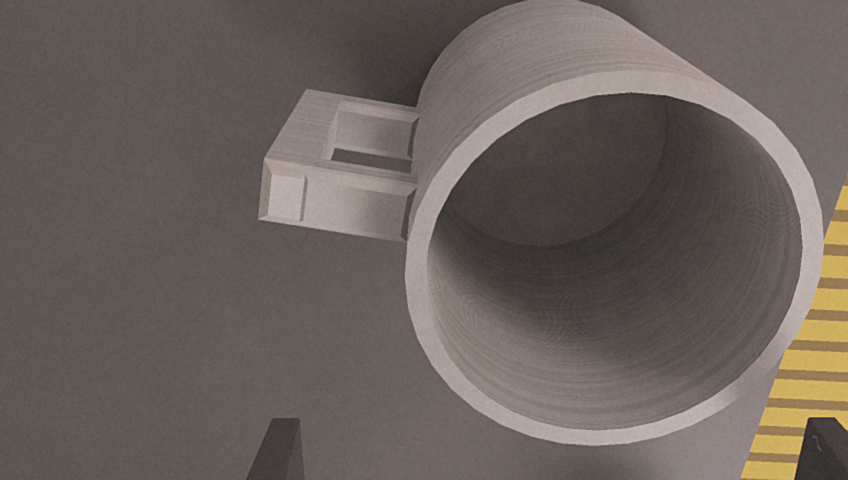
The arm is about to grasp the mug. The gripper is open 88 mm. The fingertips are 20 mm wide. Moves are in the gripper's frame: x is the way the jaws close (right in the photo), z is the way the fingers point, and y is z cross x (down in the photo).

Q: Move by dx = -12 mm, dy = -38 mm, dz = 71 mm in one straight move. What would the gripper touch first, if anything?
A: The mug
